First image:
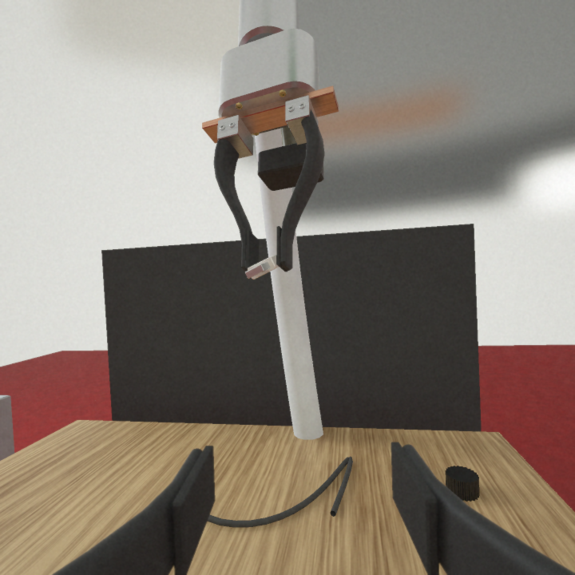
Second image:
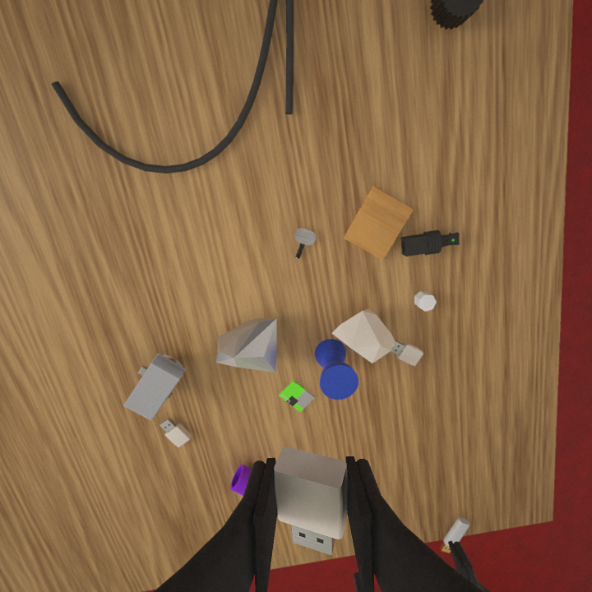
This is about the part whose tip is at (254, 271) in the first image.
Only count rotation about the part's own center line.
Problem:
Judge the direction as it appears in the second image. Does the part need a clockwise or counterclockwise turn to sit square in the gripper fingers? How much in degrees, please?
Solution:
Counterclockwise, 18°
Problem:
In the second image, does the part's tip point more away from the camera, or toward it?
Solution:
Away
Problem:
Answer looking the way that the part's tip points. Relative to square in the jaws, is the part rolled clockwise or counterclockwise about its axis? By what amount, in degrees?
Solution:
Clockwise, 18°
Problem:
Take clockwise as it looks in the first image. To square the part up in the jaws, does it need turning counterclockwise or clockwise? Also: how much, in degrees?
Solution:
Clockwise, 18°
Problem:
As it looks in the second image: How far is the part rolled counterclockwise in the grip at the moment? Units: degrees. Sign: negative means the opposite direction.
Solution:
-18
